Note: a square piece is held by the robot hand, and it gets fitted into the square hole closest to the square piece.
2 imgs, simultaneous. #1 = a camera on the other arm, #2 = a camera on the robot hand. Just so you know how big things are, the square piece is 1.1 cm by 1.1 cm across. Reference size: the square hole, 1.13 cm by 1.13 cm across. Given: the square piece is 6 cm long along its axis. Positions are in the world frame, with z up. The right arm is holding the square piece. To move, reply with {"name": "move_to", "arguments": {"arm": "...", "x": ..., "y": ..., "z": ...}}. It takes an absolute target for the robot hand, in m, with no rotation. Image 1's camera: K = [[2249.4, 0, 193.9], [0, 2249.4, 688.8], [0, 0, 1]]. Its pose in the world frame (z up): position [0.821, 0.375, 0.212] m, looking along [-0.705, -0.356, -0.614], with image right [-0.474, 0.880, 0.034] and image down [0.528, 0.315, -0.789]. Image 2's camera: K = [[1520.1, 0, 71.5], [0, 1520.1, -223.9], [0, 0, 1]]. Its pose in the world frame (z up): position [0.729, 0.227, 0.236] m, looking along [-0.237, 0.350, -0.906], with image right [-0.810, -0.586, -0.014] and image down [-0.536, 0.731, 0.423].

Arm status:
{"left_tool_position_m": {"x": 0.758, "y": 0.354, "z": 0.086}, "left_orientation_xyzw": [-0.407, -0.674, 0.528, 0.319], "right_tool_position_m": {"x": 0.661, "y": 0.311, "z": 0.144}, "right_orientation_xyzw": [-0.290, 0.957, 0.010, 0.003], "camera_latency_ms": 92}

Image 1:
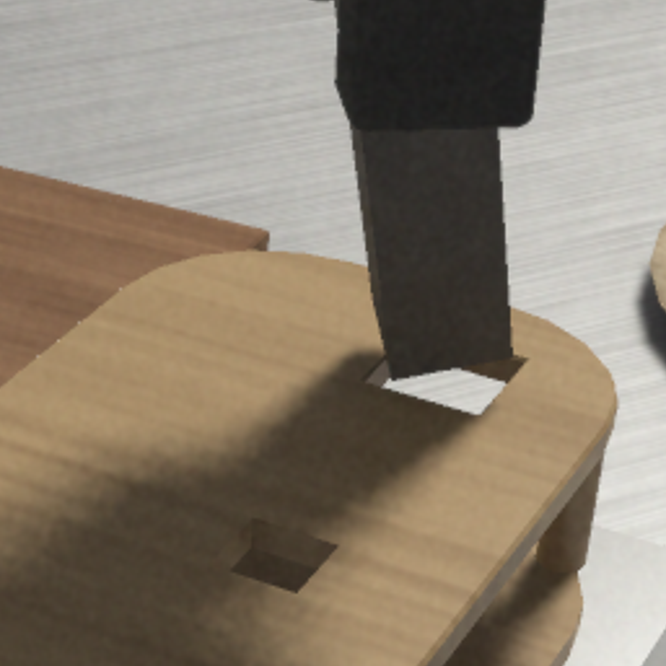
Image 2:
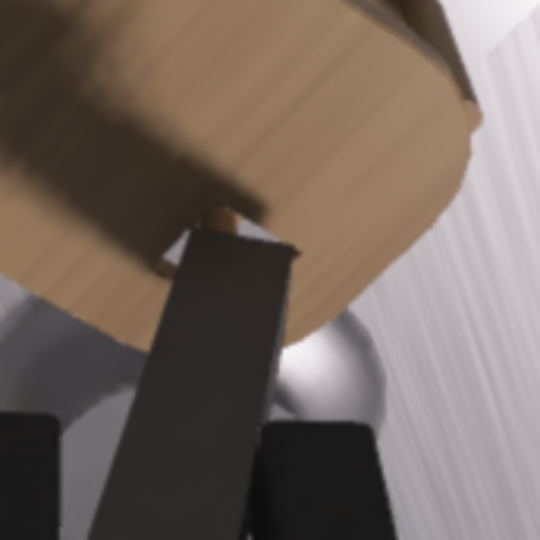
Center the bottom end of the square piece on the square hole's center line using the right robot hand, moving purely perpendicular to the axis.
{"name": "move_to", "arguments": {"arm": "right", "x": 0.661, "y": 0.312, "z": 0.144}}
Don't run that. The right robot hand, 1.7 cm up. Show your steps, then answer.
Now at {"x": 0.661, "y": 0.311, "z": 0.144}
Move by {"x": 0.000, "y": 0.000, "z": 0.017}
x: 0.661 + 0.000 = 0.661
y: 0.311 + 0.000 = 0.311
z: 0.144 + 0.017 = 0.161
Answer: {"name": "move_to", "arguments": {"arm": "right", "x": 0.661, "y": 0.311, "z": 0.161}}
